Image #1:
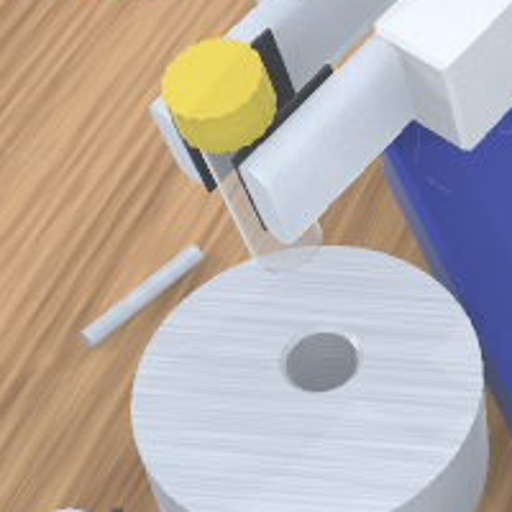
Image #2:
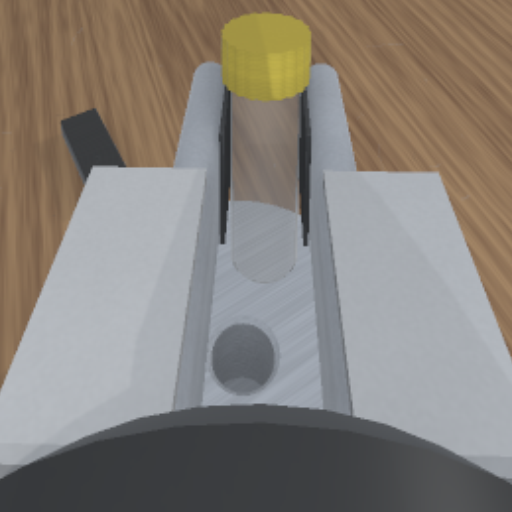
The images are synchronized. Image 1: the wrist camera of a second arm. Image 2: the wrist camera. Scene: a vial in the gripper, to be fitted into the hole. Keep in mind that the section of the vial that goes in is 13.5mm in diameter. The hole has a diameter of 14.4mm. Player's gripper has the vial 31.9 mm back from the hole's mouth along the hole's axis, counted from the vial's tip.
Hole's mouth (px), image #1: [321, 358]
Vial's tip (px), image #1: [287, 243]
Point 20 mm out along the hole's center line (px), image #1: [308, 294]
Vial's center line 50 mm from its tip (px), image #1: [212, 79]
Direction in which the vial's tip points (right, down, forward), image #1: [0.14, 0.61, 0.78]
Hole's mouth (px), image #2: [243, 353]
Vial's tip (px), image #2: [264, 258]
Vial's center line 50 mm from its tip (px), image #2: [266, 33]
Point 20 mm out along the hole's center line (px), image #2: [245, 295]
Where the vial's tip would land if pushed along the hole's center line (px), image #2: [259, 354]
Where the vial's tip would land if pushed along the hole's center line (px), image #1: [308, 348]
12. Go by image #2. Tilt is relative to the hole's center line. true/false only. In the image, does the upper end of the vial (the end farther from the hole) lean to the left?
true
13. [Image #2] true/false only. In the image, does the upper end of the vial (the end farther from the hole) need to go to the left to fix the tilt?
false
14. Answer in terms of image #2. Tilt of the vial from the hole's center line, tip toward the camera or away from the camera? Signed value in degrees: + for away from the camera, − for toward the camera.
-10
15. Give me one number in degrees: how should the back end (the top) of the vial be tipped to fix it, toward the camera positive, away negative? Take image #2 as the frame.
+10°
